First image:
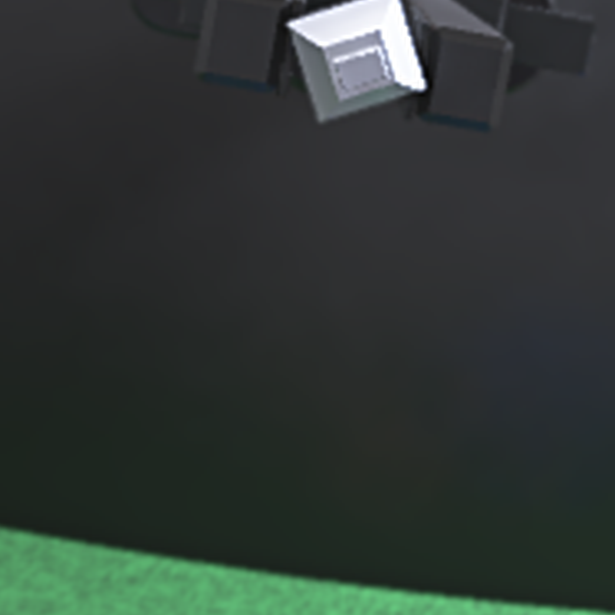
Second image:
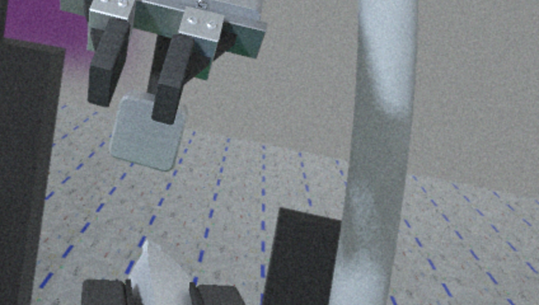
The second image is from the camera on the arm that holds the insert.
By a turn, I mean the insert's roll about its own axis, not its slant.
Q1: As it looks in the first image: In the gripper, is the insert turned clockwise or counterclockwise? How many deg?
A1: counterclockwise, 28.1 degrees
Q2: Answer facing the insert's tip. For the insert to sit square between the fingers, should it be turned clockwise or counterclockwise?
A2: clockwise
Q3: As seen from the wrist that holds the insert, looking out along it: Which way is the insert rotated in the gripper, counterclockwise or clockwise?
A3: clockwise
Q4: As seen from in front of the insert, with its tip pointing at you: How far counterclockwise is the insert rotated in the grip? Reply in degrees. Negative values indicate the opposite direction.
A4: 28.1
